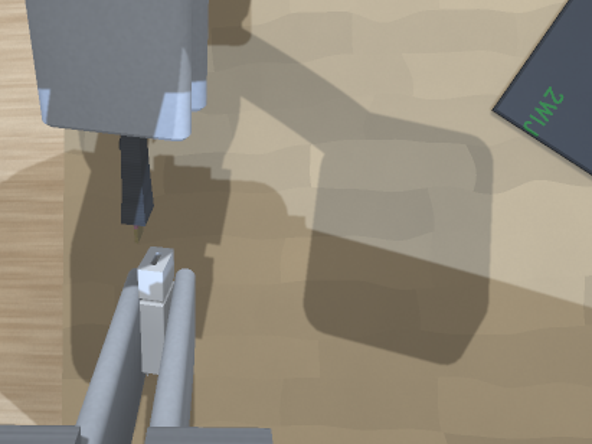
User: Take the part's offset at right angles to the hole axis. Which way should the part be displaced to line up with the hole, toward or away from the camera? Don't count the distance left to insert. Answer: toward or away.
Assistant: toward
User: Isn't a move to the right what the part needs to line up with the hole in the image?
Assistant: Yes
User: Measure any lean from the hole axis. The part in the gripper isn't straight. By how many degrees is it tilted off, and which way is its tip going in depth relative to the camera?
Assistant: 9°, tip away from the camera
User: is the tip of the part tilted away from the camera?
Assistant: yes
